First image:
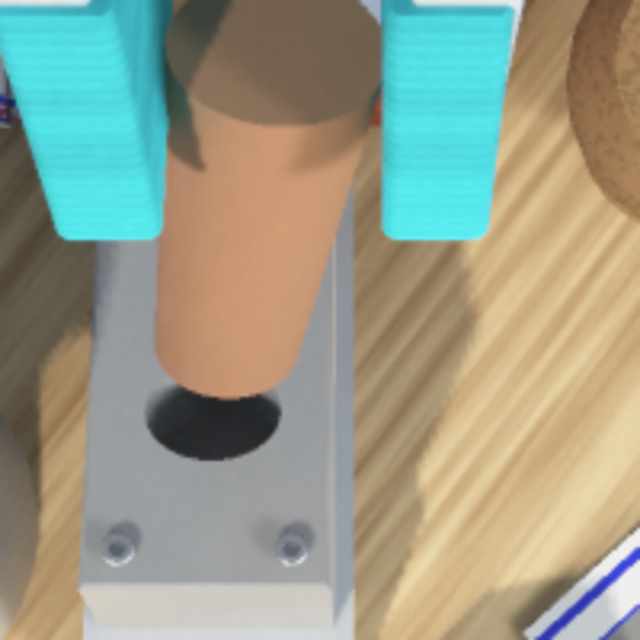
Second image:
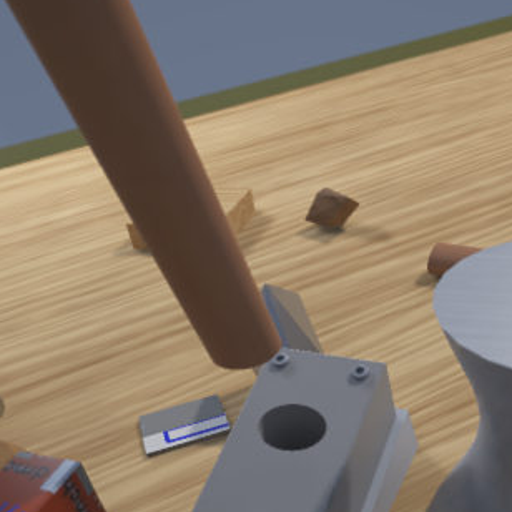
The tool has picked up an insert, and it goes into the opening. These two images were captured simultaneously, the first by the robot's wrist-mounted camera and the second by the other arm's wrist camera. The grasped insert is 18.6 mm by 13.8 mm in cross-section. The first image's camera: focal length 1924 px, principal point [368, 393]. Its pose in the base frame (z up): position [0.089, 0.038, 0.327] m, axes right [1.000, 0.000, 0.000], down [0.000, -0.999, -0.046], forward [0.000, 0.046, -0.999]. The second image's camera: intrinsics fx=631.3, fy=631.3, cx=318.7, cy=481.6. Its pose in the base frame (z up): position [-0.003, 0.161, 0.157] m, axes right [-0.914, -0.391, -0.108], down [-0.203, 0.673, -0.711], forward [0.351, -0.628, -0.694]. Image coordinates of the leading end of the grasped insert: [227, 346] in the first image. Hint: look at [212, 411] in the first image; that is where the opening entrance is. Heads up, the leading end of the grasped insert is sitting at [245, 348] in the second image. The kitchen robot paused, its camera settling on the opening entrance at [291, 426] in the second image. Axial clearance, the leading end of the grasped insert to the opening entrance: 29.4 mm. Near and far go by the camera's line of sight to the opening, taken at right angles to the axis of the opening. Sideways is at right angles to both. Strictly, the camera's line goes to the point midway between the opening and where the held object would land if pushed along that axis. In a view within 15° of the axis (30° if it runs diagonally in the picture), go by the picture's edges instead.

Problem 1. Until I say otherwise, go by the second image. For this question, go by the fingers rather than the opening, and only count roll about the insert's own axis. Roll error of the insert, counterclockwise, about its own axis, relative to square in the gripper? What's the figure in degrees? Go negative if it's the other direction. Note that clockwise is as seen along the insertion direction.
0
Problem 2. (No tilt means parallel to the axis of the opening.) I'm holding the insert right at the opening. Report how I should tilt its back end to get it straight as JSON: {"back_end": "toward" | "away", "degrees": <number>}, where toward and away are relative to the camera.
{"back_end": "toward", "degrees": 8}
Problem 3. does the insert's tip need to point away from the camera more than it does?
yes
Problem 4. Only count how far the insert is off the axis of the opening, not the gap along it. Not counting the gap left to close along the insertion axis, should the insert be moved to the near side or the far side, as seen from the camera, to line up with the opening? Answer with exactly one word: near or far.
near
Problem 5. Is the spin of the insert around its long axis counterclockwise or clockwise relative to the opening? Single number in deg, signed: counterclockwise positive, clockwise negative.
0
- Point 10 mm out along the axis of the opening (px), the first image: [207, 388]
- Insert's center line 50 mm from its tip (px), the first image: [249, 218]
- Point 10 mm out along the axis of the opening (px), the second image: [281, 404]
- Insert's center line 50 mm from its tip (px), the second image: [134, 131]
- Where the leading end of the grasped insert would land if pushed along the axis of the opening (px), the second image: [279, 421]
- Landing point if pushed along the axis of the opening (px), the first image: [241, 418]
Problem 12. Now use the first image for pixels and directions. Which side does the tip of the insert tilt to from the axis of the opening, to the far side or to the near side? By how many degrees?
Far side, 6°
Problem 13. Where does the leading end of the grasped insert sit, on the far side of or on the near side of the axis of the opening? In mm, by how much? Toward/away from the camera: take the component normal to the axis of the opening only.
Near side, 2.0 mm
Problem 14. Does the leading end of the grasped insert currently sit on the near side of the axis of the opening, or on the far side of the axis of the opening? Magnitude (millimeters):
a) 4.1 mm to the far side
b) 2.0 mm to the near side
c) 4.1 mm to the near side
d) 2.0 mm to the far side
b
